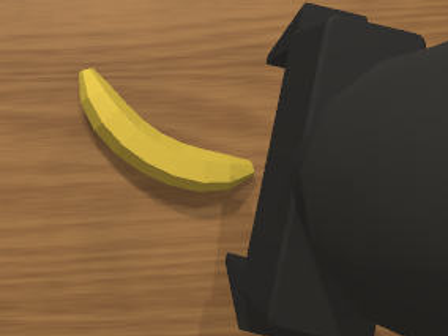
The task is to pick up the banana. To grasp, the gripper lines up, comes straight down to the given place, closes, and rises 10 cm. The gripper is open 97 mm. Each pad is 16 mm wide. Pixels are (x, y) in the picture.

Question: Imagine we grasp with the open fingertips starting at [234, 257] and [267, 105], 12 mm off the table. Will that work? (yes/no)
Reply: no
